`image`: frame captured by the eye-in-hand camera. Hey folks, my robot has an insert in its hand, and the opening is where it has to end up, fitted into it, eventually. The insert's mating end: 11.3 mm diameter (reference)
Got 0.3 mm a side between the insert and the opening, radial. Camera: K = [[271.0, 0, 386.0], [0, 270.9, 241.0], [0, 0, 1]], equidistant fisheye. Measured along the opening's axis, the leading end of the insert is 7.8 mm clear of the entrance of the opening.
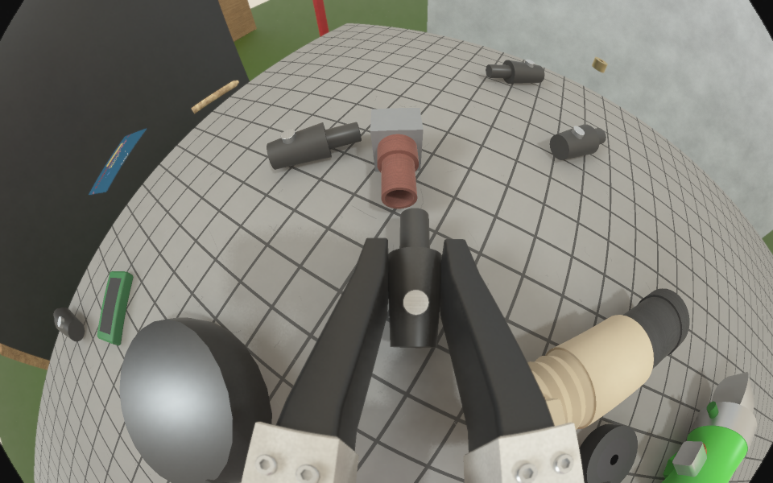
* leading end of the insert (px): [414, 215]
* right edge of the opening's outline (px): [413, 198]
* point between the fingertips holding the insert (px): [414, 264]
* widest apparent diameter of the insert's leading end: 27 px
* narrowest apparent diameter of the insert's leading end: 13 px
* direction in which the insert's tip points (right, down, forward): [0.04, -0.91, 0.41]
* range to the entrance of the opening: 11.1 cm
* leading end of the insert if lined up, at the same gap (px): [399, 214]
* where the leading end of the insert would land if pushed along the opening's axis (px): [413, 198]
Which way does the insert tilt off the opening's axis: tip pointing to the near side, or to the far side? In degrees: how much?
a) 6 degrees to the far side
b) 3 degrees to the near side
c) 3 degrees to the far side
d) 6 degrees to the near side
b
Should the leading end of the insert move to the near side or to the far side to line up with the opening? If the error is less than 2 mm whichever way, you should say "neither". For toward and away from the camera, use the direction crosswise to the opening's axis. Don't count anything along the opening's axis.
neither
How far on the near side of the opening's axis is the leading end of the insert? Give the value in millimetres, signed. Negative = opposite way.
-0.6
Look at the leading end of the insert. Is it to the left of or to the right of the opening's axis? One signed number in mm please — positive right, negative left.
+5.7
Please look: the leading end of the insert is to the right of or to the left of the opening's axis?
right
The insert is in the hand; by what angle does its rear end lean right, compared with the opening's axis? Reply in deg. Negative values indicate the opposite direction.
-3
